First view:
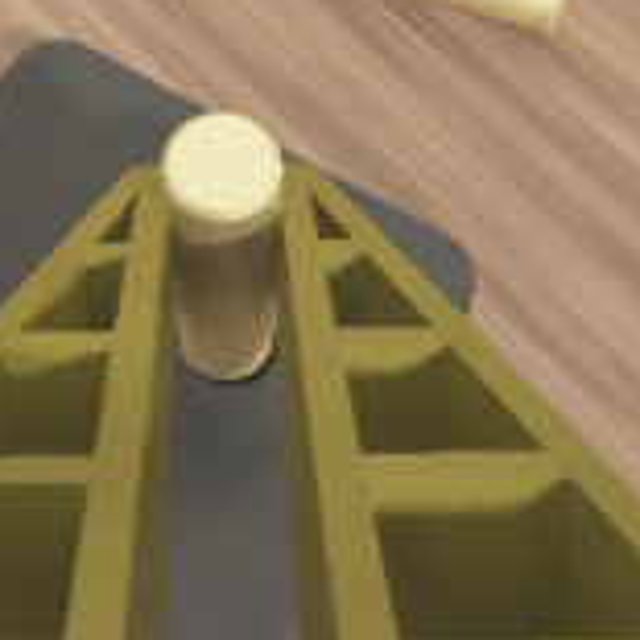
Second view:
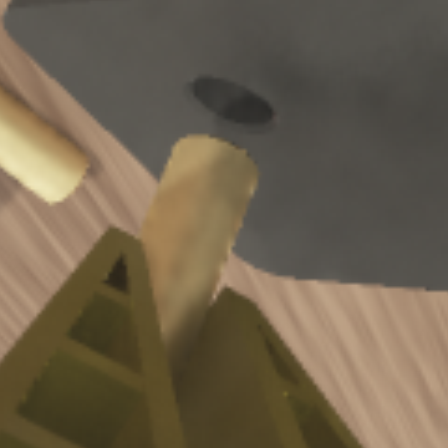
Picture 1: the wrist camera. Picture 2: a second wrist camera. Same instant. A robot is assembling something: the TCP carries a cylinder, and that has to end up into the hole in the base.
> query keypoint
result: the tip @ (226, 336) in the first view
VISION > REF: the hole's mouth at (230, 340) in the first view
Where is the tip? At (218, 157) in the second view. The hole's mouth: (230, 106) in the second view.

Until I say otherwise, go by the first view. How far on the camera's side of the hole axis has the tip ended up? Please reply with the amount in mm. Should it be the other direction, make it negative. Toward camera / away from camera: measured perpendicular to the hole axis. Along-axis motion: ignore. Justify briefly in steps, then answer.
The first view: tip at (226, 336), hole at (230, 340)
The second view: tip at (218, 157), hole at (230, 106)
Let g be the gap along the axis, d the offset away from the first view's camera, and s the offset to the right in the first view
s ≈ -0.5 mm
In the first view it looks 0.5 mm out along the axis: 0.39 g + 0.92 d = 0.5
In the second view it looks 5.9 mm out along the axis: 0.89 g + 0.44 d - 0.1 s = 5.9
Solving: g = 8.0 mm, d = -2.8 mm
=> 2.8
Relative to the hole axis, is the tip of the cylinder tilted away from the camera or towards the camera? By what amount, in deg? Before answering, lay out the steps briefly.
If it were straight, the cylinder would be seen about 23° from end-on
It's seen about 18° from end-on
Its rear end leans 23 - 18 = 5° towards the camera, so its tip points away from the camera
=> Away, 5°
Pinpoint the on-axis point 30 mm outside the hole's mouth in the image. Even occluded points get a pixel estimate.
(228, 217)
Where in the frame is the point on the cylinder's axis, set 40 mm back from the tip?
(222, 187)
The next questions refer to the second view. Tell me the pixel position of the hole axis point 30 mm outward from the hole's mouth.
(133, 330)
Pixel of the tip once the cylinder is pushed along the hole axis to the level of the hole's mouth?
(242, 100)
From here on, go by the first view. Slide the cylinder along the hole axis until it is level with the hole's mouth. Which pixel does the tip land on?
(226, 364)
